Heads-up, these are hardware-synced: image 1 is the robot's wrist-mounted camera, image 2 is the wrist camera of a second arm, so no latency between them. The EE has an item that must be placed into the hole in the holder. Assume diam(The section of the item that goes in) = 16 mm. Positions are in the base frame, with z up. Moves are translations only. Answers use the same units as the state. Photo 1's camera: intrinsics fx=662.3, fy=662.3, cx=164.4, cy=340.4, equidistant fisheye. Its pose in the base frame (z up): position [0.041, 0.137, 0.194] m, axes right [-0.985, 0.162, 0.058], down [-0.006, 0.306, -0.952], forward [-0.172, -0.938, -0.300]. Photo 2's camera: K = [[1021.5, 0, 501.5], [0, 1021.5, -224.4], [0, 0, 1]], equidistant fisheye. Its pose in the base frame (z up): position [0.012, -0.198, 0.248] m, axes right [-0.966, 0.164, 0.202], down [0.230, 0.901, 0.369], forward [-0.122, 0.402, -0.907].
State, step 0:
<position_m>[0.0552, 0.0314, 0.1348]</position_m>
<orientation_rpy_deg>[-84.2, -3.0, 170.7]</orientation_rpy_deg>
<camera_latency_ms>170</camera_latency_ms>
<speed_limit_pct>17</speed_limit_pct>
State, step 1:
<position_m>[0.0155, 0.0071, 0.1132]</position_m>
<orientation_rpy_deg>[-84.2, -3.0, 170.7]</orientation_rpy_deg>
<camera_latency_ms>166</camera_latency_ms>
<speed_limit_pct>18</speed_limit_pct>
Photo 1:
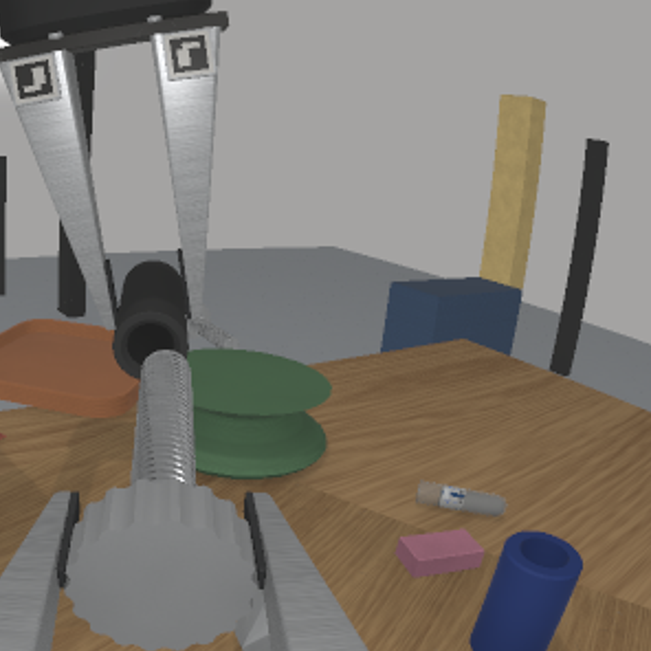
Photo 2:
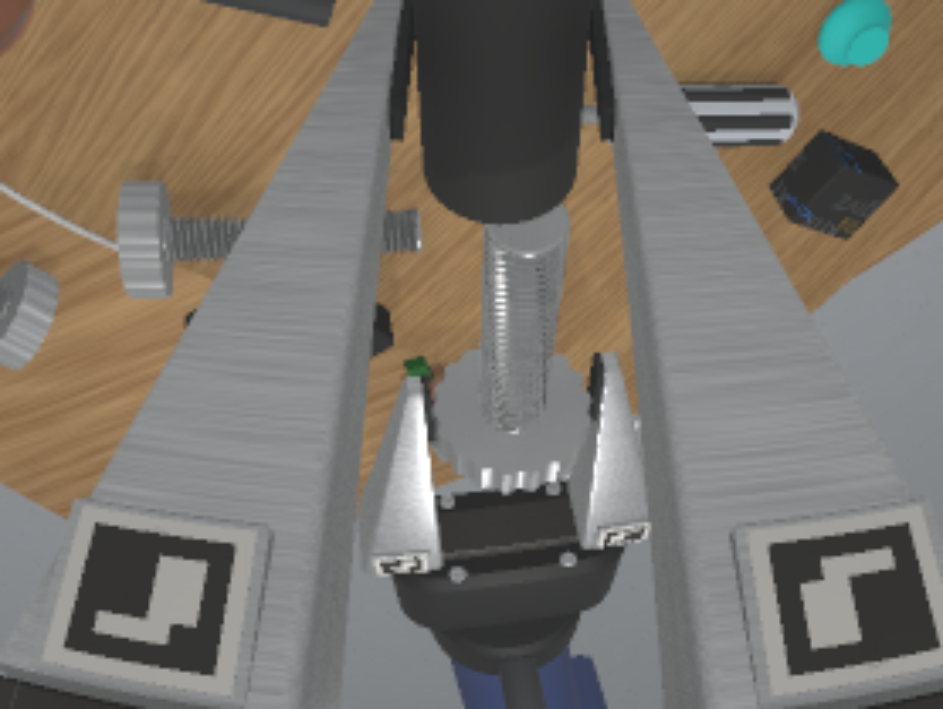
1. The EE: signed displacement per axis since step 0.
[-0.0397, -0.0243, -0.0216]
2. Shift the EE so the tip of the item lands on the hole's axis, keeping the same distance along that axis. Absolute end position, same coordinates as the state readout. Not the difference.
[0.0206, 0.0063, 0.1136]
